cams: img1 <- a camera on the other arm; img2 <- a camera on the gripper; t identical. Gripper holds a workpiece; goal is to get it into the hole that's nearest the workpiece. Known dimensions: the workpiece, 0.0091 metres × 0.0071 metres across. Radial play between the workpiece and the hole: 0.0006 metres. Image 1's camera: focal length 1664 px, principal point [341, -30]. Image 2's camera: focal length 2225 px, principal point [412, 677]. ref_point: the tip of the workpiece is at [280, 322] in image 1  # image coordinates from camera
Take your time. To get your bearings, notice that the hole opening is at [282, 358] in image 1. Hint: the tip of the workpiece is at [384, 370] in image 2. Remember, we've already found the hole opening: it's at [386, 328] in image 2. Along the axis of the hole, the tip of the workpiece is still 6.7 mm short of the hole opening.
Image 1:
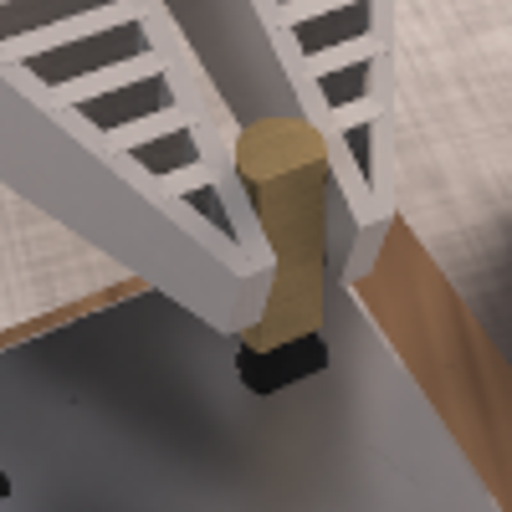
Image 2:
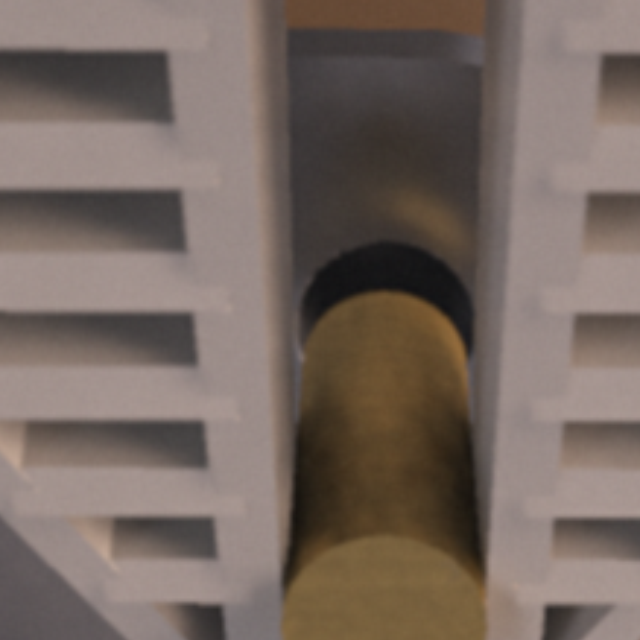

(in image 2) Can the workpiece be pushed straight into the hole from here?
Yes. It's lined up and straight, so push it straight in.
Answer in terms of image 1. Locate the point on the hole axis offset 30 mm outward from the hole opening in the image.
[282, 185]
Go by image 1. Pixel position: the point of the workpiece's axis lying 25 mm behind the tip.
[280, 174]
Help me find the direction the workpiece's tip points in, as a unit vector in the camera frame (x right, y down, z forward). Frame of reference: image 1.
[-0.03, 0.73, 0.68]
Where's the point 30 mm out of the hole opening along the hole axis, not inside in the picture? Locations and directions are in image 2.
[386, 574]
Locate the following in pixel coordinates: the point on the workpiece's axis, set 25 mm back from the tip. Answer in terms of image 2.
[384, 589]
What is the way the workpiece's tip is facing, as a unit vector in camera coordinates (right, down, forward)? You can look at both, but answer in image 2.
[-0.01, -0.51, 0.86]
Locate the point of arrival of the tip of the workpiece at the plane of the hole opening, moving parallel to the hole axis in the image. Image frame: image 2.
[384, 325]
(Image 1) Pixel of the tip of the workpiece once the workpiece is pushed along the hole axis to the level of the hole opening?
[280, 358]
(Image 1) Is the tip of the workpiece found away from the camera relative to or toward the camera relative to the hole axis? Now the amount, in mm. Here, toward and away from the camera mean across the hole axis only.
Away, 0.1 mm
